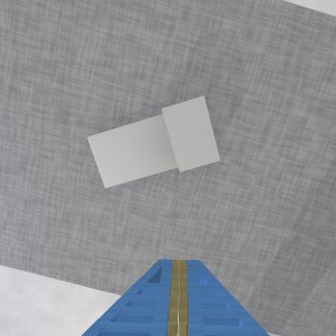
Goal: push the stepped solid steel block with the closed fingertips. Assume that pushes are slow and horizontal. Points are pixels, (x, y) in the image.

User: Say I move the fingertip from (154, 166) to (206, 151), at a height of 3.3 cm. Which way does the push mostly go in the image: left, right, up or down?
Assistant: right

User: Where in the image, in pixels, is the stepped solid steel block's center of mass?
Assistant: (171, 141)

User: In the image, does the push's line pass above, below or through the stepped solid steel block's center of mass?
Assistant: Below it

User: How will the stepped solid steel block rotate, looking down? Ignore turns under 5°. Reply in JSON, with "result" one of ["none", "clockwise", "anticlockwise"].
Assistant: {"result": "anticlockwise"}
